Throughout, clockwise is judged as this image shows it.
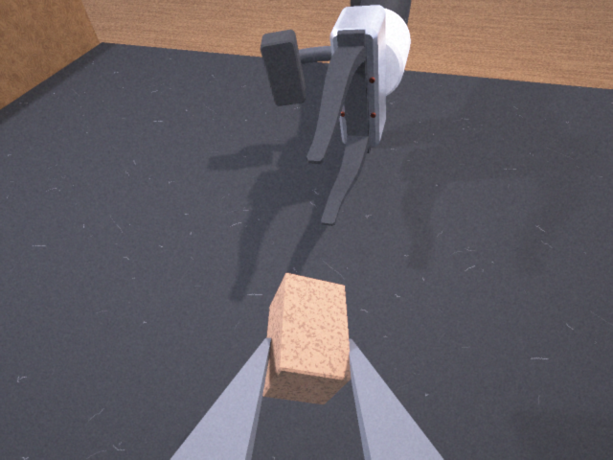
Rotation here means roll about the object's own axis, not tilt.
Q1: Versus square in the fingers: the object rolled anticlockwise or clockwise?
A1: Clockwise
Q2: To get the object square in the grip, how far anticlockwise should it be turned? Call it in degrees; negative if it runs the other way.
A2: 18
